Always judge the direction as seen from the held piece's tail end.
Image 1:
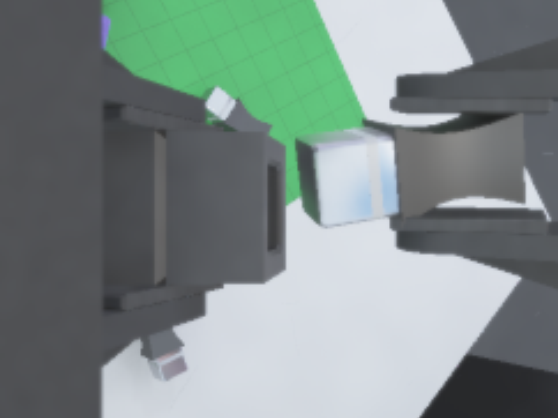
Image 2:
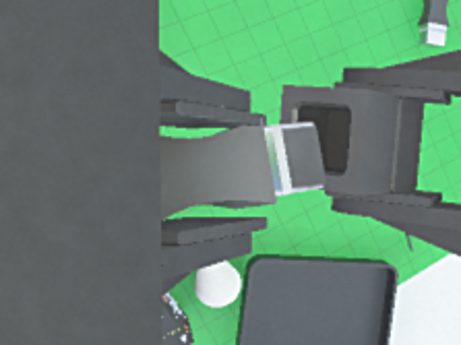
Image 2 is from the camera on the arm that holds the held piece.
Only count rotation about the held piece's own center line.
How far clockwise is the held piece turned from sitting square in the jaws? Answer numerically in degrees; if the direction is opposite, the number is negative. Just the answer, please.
-6

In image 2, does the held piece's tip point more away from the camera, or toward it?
away
